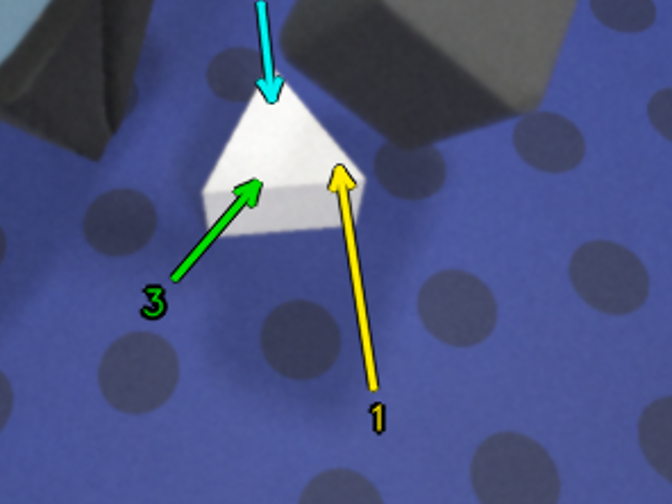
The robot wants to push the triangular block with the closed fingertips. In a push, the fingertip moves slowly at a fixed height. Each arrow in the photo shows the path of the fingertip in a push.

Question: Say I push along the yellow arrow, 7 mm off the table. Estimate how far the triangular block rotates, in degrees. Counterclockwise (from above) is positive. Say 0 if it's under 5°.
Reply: 61

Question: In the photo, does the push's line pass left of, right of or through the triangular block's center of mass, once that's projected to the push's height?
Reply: Right of it

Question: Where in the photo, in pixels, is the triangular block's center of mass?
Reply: [278, 169]
